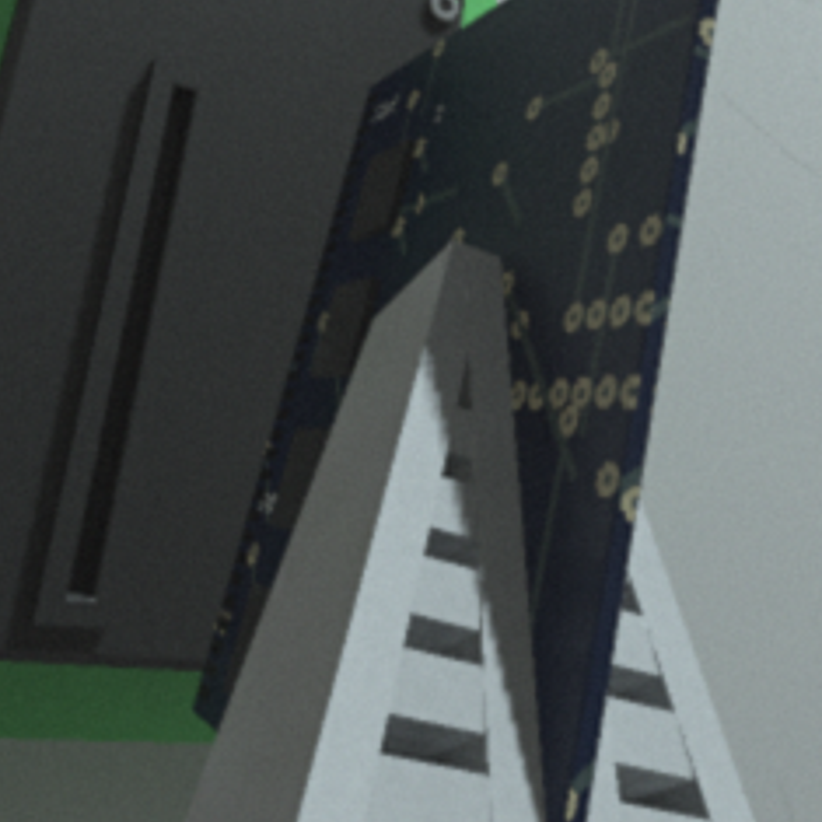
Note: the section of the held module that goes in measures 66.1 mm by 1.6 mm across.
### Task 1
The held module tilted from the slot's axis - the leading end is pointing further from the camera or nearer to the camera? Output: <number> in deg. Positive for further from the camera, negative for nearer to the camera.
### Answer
2
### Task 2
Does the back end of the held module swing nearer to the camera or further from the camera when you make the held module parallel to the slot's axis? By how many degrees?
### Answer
Further, 2 deg
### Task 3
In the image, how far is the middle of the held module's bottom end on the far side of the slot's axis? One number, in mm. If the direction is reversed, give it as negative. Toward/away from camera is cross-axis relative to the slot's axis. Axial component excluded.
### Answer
6
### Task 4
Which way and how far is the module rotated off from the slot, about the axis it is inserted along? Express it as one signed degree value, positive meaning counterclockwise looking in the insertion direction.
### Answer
-7°
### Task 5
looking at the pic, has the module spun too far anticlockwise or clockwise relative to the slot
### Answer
clockwise
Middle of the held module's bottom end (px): (295, 368)
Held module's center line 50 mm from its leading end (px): (558, 341)
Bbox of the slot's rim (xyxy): [67, 85, 196, 598]
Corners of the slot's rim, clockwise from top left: (174, 85), (196, 91), (93, 598), (67, 596)
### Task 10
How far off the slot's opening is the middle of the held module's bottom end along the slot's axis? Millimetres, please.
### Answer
Unclear from nearly end-on: probably 30 to 46 mm. A side view would settle it.
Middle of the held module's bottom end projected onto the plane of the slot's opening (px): (188, 375)
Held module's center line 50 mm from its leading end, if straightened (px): (585, 350)
